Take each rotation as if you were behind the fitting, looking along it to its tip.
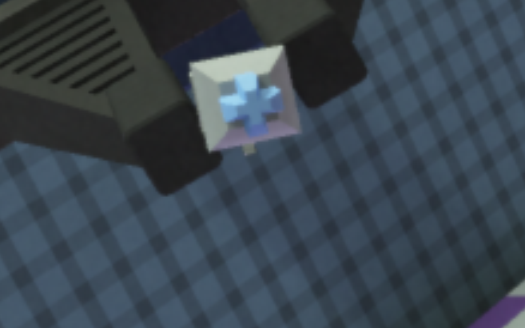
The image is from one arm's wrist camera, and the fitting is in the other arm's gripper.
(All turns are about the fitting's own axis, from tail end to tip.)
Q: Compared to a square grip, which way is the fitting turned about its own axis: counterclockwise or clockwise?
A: counterclockwise
